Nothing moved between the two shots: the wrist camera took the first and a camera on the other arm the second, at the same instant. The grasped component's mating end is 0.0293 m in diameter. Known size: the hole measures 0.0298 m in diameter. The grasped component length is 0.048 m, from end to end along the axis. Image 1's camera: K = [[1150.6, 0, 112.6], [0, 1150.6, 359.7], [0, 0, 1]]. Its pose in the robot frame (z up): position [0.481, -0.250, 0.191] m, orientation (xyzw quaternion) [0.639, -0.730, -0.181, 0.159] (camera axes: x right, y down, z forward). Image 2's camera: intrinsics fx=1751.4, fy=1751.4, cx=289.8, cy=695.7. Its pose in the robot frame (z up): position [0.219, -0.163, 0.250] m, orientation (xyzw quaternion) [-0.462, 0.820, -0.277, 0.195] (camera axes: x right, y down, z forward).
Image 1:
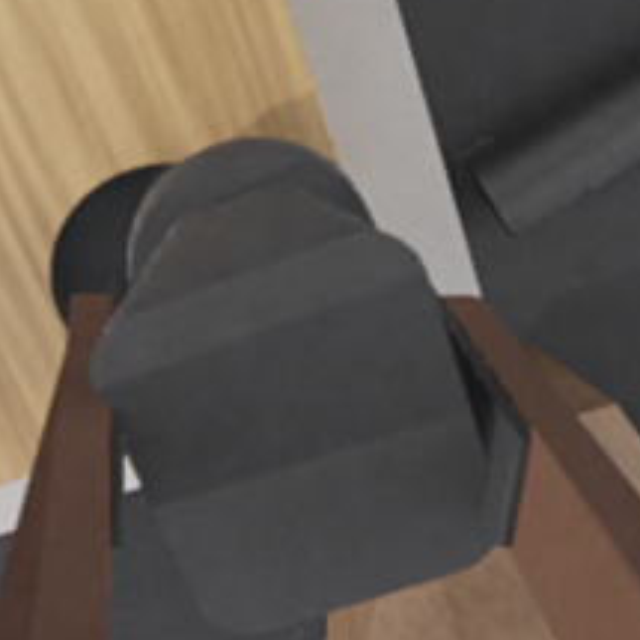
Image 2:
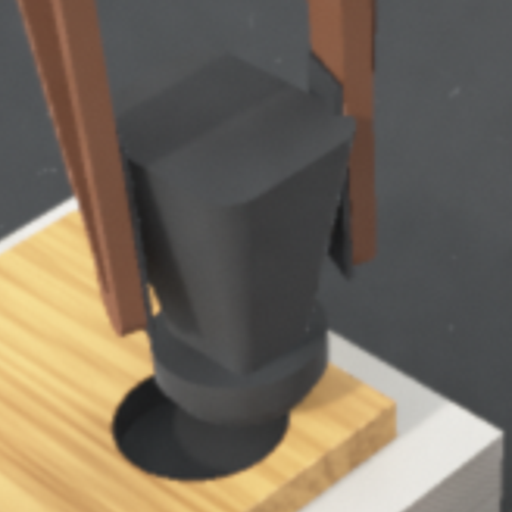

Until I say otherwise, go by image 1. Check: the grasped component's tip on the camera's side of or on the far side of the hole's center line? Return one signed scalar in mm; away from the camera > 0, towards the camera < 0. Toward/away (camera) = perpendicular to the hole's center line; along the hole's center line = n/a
-3

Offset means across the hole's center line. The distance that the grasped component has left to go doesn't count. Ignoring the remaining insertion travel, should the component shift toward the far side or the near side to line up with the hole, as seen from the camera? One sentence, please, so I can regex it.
It should shift toward the far side.
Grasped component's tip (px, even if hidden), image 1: (246, 242)
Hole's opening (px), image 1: (167, 275)
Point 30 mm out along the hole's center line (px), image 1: (179, 393)
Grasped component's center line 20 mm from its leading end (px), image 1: (265, 312)
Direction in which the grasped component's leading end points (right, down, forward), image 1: [0.00, -0.47, 0.88]
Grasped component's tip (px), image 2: (243, 377)
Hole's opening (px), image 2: (200, 419)
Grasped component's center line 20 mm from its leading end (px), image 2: (232, 279)
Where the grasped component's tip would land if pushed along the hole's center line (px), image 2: (243, 383)
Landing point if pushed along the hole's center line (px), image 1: (245, 238)
